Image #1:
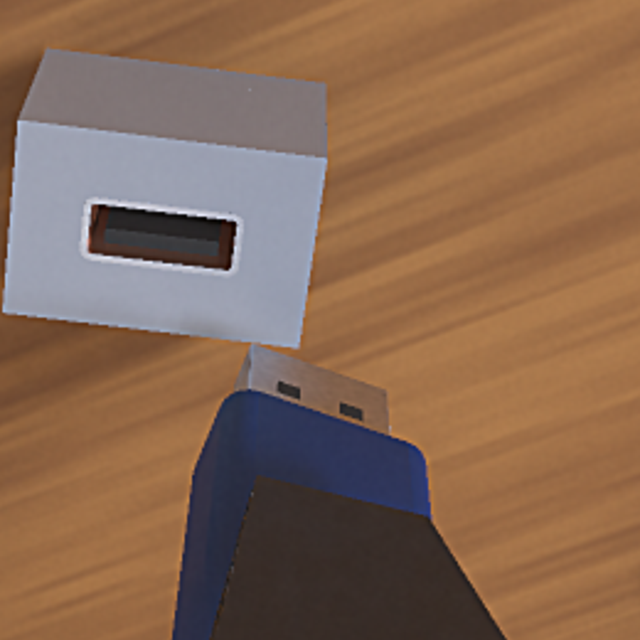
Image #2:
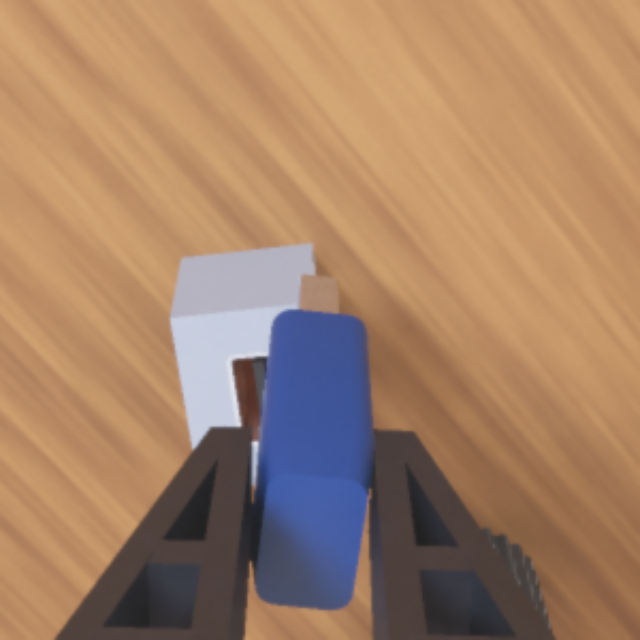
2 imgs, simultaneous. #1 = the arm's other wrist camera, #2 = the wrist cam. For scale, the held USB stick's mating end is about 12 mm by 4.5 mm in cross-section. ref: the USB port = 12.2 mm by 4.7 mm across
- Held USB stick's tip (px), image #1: (310, 388)
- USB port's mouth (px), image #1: (161, 237)
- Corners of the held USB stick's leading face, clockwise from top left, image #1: (251, 341), (388, 389), (368, 433), (232, 387)
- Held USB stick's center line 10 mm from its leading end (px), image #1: (309, 453)
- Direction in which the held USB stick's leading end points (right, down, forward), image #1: [0.02, -0.33, 0.94]
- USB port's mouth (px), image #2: (255, 399)
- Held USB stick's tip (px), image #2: (314, 320)
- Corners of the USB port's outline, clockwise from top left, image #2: (230, 359), (268, 355), (280, 438), (243, 442)
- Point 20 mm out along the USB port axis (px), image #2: (250, 498)
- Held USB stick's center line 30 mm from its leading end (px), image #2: (311, 479)
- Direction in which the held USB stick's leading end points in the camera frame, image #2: [0.02, -0.33, 0.94]
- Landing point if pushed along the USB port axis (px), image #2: (313, 295)
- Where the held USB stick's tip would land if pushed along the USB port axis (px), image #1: (310, 349)
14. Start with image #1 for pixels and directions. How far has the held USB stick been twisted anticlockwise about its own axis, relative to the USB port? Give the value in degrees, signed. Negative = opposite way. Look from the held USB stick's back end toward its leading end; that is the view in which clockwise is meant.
-13
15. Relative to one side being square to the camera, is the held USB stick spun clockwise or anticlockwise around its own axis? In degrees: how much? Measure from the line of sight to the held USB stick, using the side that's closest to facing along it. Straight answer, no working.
Clockwise, 20°
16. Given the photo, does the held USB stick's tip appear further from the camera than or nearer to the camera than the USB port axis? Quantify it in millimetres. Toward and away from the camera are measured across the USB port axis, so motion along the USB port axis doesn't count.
Further, 9.5 mm
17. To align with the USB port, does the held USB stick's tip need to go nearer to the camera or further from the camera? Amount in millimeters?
Nearer, 9.5 mm
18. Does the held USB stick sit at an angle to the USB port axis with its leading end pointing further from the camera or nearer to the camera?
Further
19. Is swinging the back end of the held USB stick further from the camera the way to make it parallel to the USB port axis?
Yes
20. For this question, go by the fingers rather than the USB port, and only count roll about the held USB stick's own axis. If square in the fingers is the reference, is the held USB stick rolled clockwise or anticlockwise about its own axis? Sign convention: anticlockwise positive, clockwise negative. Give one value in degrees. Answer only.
-6
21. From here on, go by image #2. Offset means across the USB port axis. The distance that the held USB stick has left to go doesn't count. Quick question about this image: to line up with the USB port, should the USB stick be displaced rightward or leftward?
It should be displaced leftward.
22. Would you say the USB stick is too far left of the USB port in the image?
No
